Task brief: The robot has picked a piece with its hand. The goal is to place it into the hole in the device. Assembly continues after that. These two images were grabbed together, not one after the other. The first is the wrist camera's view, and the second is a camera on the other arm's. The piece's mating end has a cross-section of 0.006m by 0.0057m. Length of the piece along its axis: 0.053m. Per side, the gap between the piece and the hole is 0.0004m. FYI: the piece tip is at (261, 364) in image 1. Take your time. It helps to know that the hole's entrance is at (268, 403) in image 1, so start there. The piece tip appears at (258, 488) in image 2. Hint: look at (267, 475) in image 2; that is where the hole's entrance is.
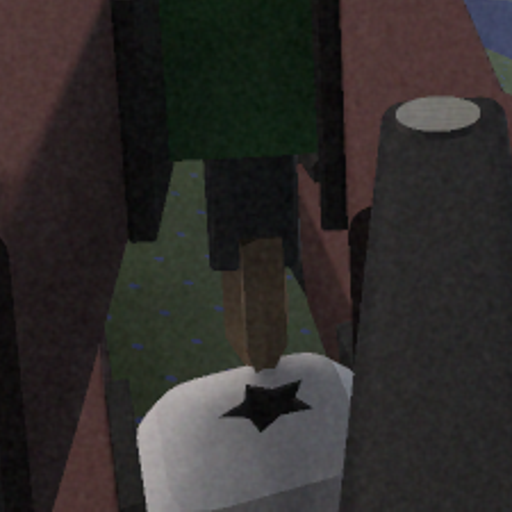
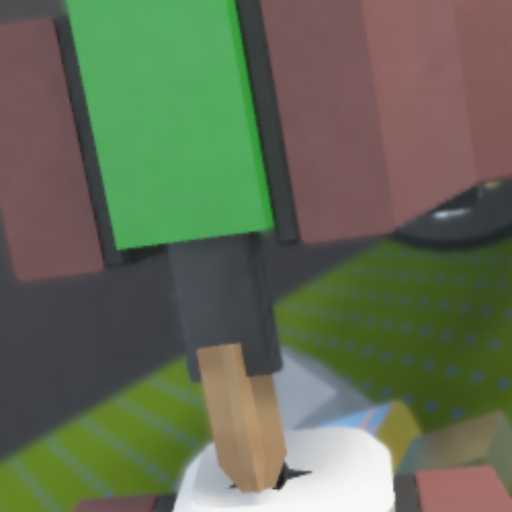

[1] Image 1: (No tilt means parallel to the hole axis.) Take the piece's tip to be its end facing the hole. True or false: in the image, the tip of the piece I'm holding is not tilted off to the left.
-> False
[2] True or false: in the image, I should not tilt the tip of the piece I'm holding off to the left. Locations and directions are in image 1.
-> True
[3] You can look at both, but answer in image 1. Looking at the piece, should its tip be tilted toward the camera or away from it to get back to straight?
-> toward
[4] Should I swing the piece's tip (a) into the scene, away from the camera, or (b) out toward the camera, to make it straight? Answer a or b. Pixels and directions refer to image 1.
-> b
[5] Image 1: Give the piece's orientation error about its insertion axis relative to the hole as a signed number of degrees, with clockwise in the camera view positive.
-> 12°
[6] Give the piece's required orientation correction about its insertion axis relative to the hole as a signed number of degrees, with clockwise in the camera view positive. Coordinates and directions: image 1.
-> -12°
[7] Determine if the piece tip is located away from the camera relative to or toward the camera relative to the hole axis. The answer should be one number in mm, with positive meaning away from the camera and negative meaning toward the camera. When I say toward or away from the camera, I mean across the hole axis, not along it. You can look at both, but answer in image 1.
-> 5.5
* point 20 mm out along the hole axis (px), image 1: (235, 191)
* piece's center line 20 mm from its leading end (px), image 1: (250, 162)
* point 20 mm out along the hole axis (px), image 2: (244, 264)
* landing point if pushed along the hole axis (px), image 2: (259, 497)
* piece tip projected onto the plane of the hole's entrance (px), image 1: (263, 372)
